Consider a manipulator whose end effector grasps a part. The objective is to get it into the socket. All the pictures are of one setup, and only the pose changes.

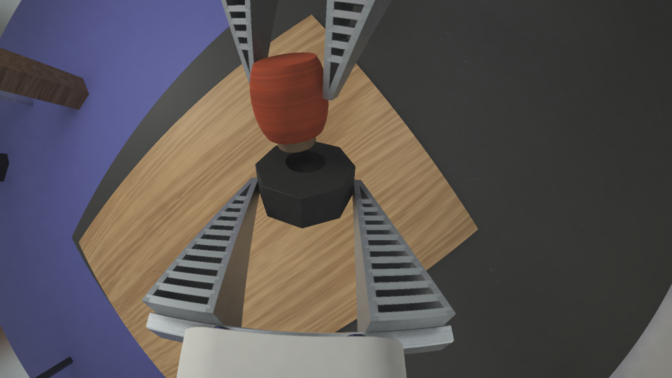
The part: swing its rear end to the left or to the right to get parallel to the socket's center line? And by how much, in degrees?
6 degrees right
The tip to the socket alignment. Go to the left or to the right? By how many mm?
3.5 mm right
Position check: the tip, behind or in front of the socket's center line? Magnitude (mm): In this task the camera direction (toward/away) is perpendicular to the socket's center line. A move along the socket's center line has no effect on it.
3.2 mm behind
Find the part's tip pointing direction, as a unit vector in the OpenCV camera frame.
[0.06, 0.78, 0.63]

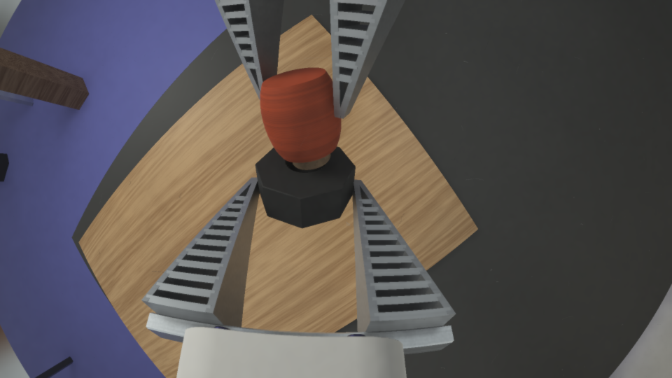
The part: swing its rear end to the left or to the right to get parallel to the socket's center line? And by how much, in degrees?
11 degrees right
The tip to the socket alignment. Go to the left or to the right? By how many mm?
2.6 mm left
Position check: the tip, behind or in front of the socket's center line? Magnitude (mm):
1.5 mm in front
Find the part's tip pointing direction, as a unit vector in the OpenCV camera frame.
[0.13, 0.78, 0.61]

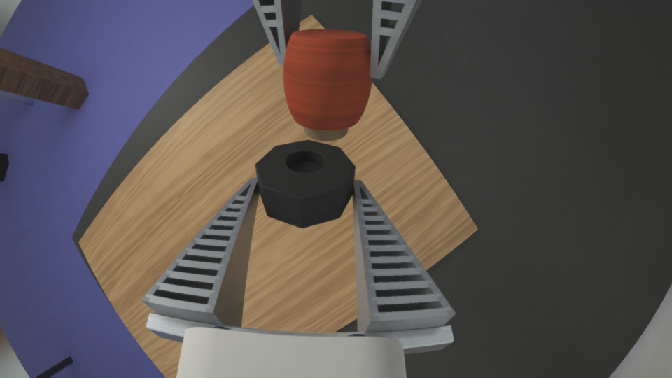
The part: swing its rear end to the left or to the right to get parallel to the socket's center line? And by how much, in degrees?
0 degrees
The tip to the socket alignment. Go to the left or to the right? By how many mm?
8.0 mm left
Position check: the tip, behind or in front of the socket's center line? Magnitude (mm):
7.0 mm in front
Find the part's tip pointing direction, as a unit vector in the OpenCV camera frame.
[-0.05, 0.77, 0.63]

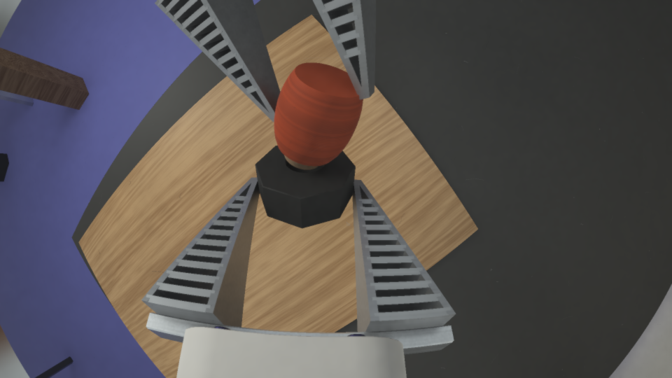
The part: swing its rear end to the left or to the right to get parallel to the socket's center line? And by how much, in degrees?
15 degrees left
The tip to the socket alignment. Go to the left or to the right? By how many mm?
1.2 mm right
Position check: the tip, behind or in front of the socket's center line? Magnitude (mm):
3.5 mm in front
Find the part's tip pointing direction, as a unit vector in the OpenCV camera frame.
[-0.33, 0.65, 0.69]

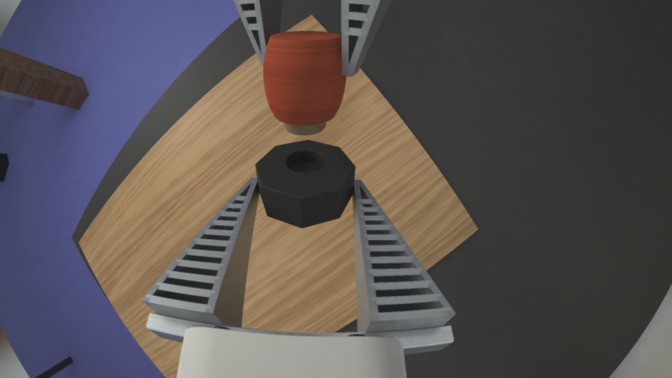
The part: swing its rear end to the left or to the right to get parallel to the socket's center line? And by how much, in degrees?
0 degrees
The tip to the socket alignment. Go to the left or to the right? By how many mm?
0.0 mm
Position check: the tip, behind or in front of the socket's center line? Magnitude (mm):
0.0 mm
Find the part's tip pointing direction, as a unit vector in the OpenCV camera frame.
[-0.05, 0.77, 0.63]

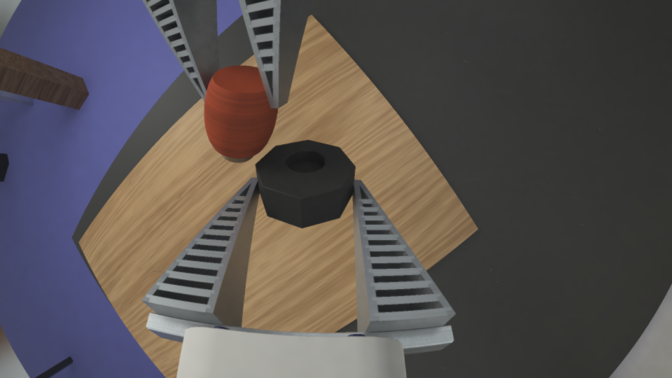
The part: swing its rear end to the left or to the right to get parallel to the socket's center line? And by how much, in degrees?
12 degrees left
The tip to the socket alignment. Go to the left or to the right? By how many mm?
29.3 mm right
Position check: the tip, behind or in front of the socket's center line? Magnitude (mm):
10.8 mm behind
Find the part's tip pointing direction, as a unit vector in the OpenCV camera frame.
[-0.29, 0.67, 0.69]
